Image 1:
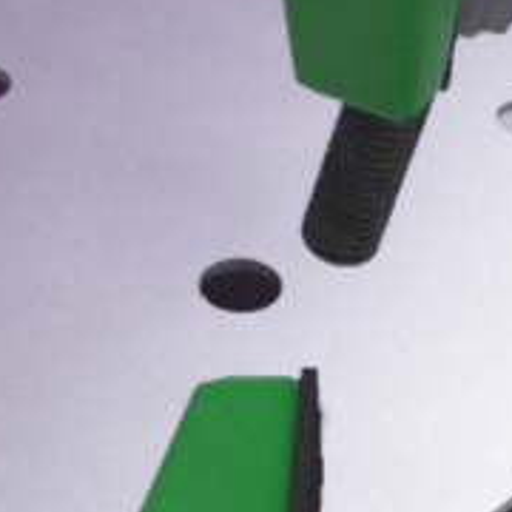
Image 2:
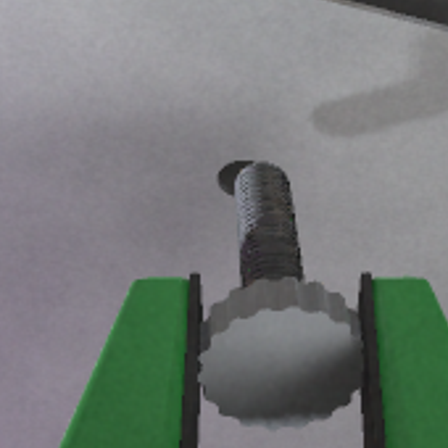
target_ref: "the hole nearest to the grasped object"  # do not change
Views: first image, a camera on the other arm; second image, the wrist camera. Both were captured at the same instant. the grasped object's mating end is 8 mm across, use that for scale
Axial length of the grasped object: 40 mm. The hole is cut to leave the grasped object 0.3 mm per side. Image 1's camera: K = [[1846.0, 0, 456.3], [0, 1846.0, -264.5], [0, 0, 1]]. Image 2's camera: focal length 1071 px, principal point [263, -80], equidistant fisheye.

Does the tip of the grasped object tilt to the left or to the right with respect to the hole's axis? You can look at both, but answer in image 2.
Left
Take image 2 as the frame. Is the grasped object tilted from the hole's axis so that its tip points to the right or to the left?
Left
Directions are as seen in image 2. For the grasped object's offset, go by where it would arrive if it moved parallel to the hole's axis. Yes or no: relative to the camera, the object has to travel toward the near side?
No
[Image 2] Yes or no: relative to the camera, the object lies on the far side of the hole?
No
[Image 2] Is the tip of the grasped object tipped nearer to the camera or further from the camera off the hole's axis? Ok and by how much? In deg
Further, 12.4°
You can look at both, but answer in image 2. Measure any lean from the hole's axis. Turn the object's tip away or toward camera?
toward
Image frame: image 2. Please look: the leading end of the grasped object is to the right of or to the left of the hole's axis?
Right
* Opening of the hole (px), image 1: [240, 285]
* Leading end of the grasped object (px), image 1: [339, 237]
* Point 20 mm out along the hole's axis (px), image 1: [254, 118]
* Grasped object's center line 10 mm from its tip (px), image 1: [365, 163]
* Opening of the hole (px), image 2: [244, 179]
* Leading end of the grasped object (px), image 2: [262, 184]
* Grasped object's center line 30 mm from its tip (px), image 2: [276, 317]
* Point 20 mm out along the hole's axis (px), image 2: [242, 275]
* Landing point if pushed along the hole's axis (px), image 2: [262, 125]
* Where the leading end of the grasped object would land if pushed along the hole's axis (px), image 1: [327, 342]
